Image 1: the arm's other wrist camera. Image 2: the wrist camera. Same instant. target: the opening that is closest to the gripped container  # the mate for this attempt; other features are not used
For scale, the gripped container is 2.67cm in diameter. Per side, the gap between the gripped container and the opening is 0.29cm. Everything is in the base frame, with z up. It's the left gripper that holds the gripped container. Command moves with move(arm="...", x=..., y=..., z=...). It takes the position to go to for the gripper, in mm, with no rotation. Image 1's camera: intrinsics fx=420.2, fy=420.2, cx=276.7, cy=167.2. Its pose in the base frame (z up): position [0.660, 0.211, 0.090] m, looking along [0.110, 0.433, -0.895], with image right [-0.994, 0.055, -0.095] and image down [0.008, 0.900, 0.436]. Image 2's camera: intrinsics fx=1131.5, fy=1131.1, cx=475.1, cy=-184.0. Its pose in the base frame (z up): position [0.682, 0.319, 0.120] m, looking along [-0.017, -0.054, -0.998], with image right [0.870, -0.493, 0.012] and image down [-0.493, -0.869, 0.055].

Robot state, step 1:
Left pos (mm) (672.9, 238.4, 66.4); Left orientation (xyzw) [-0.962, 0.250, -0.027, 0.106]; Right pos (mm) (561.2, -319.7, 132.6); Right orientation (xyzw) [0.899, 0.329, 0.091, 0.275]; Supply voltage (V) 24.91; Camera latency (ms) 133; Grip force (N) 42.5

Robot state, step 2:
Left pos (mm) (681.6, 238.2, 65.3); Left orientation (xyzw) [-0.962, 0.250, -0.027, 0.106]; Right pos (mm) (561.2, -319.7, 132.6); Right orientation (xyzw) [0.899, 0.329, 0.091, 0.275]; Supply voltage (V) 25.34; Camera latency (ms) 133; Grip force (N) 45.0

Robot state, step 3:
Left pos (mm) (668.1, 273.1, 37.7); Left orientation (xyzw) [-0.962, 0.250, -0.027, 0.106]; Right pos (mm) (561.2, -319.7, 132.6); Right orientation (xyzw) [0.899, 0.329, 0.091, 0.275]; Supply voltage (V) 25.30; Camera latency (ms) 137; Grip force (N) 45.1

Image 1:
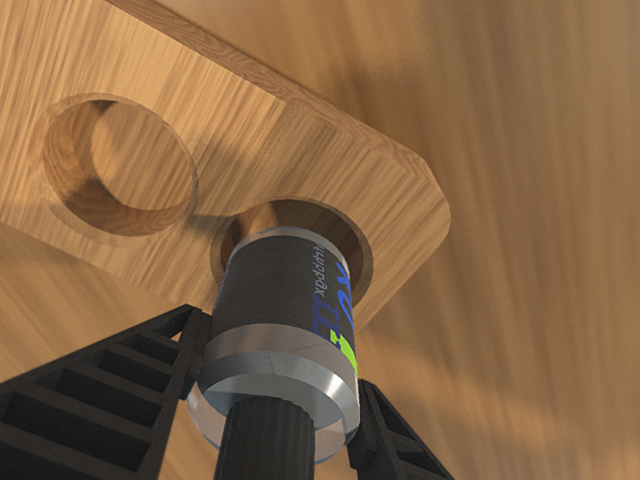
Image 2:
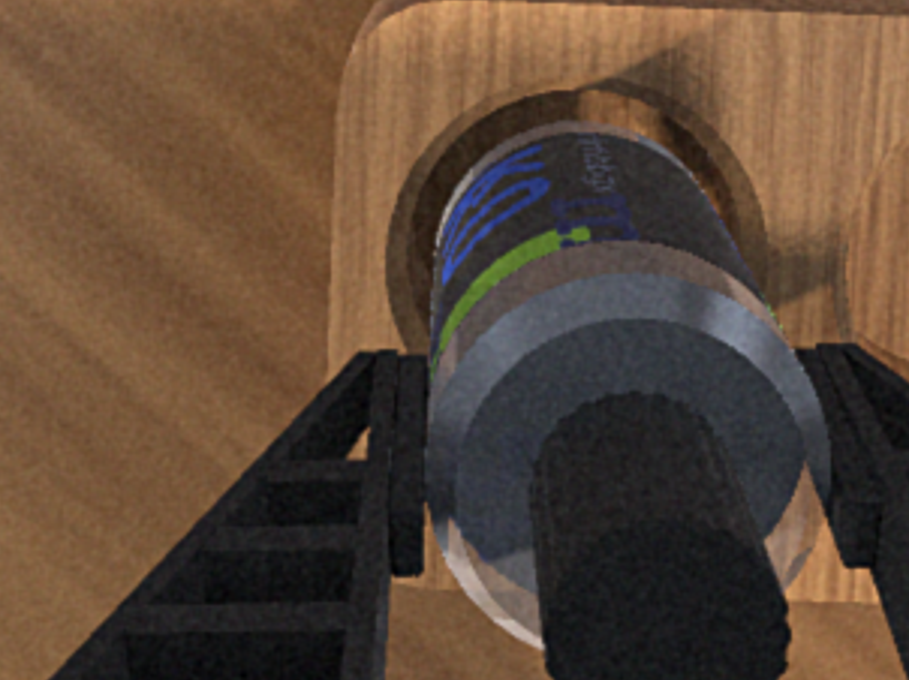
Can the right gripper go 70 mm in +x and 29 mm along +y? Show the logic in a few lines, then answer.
Now at (561.2, -319.7, 132.6)
Move by (70.0, 29.0, 0.0)
x: 561.2 + 70.0 = 631.2
y: -319.7 + 29.0 = -290.7
z: 132.6 + 0.0 = 132.6
Answer: move(arm="right", x=631.2, y=-290.7, z=132.6)
